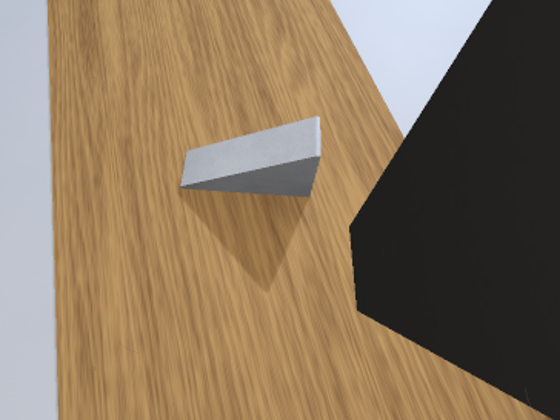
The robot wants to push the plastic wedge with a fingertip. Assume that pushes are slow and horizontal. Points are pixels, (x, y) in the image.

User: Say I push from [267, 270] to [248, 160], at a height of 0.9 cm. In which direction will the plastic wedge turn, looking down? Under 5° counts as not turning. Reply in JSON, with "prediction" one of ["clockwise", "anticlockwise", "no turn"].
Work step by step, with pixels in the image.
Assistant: In the image, it goes mostly up.
The center of mass is at [266, 162]. Projected to the push's height, it's at [265, 168].
The push's line passes left of the center of mass.
Pushing up, left of the center of mass, turns it clockwise.
Answer: {"prediction": "clockwise"}
